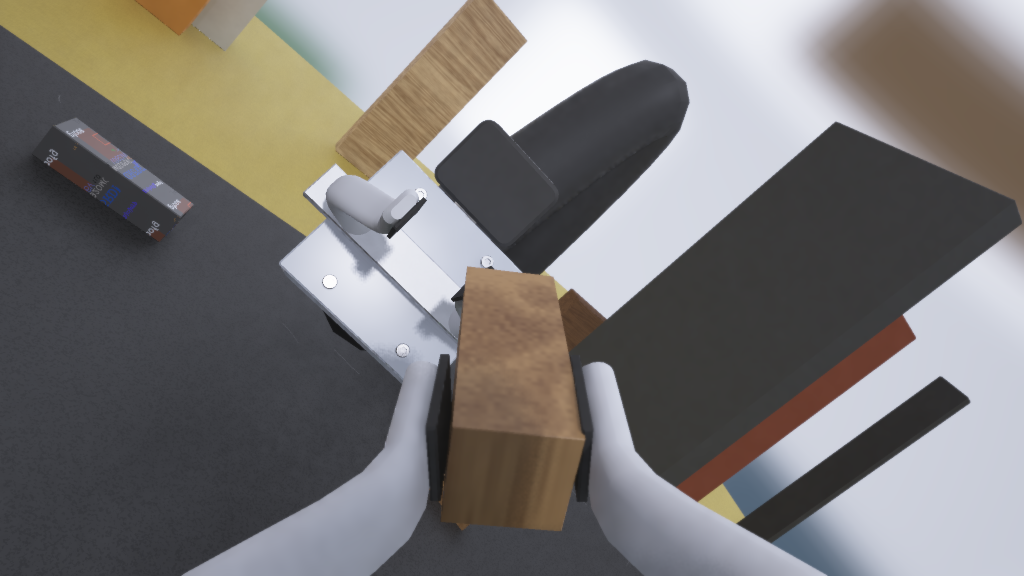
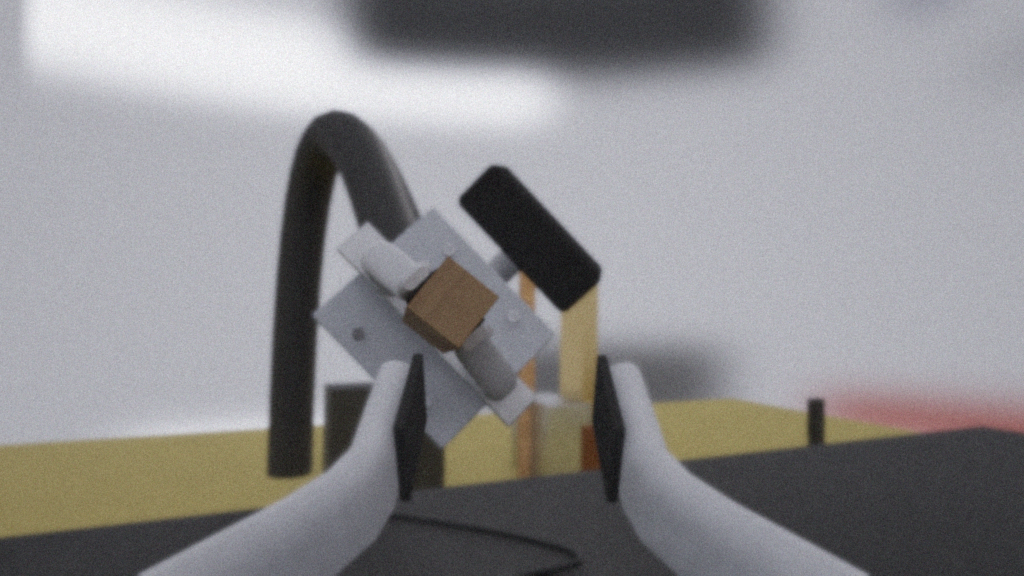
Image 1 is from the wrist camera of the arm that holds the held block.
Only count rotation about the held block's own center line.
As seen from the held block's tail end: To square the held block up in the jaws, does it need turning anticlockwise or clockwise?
Anticlockwise

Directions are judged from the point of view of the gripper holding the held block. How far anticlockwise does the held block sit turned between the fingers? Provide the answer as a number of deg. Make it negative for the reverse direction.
-8

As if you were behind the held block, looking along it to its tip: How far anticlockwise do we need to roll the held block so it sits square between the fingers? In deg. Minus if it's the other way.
8

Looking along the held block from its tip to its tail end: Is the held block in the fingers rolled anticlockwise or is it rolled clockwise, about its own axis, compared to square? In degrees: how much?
8 degrees anticlockwise
